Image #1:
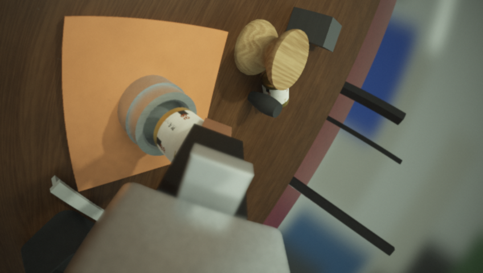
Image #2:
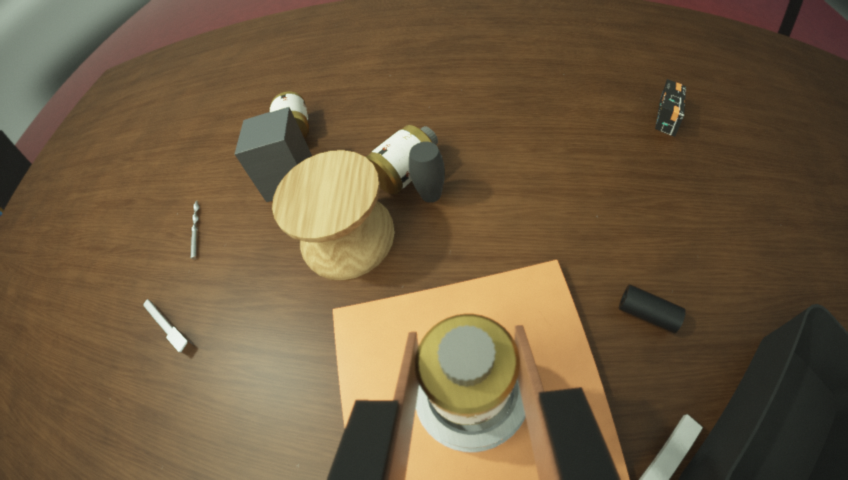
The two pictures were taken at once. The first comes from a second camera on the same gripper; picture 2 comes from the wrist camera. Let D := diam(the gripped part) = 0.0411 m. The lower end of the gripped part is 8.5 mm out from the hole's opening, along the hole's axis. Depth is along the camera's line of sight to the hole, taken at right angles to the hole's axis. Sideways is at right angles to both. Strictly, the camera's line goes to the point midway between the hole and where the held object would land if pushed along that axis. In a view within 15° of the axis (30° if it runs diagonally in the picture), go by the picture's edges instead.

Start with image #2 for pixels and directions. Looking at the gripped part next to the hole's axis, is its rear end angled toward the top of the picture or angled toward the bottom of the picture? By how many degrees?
0 deg
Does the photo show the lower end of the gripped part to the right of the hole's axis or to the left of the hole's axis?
Left
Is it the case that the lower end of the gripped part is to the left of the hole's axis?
Yes
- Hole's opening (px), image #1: [168, 125]
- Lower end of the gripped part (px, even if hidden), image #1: [174, 128]
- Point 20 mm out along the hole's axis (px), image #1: [180, 137]
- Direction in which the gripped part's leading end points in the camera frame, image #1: [-0.71, -0.49, 0.51]
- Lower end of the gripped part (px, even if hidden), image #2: [469, 385]
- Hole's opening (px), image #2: [472, 389]
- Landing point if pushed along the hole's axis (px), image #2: [469, 388]
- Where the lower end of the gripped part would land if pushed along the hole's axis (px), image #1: [169, 124]
